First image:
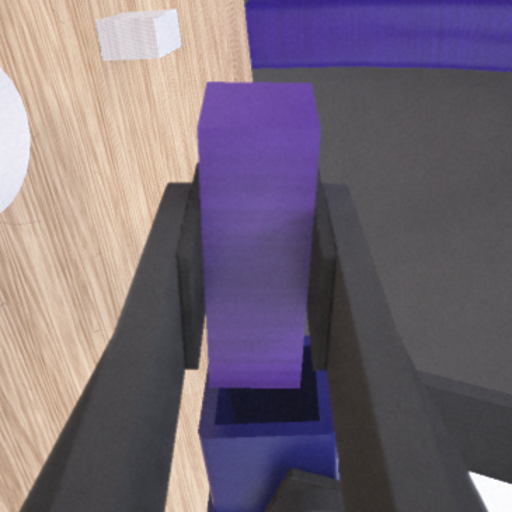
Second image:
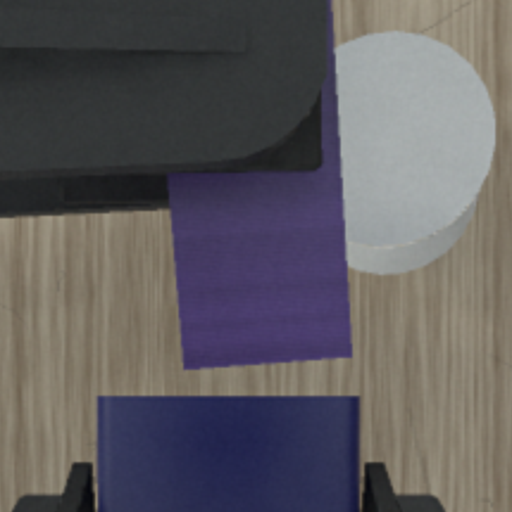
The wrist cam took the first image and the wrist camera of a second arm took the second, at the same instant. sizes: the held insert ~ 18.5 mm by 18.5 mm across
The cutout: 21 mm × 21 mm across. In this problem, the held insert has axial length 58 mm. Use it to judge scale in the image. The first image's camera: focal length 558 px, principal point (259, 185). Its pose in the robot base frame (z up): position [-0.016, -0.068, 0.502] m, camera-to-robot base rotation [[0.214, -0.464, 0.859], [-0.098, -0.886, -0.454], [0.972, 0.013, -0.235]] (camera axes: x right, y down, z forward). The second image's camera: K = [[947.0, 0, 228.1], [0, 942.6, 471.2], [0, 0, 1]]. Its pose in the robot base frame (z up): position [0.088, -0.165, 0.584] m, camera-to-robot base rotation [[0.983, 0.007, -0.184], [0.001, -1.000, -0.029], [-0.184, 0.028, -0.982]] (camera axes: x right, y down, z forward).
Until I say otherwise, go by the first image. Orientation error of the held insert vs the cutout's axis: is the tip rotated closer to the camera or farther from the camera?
Farther
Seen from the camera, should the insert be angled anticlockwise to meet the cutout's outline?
No
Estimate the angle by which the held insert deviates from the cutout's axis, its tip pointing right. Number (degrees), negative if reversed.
-6
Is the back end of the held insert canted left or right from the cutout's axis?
Right
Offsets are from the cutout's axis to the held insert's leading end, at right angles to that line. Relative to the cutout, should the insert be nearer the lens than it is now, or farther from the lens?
Nearer
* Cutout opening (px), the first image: (267, 382)
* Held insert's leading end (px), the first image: (254, 352)
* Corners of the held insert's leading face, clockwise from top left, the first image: (215, 320), (295, 321), (299, 388), (209, 387)
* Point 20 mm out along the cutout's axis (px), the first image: (259, 308)
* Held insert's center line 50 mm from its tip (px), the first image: (258, 149)
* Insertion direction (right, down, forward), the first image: [0.09, 0.89, 0.46]
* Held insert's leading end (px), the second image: (262, 361)
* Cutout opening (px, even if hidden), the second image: (228, 400)
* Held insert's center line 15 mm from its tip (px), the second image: (253, 232)
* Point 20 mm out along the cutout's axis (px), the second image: (228, 227)
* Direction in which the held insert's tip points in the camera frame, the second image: [0.08, 0.99, 0.14]
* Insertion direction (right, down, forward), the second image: [0.00, 1.00, 0.04]
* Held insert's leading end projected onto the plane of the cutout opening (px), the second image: (262, 401)
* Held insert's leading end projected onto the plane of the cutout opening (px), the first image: (256, 368)
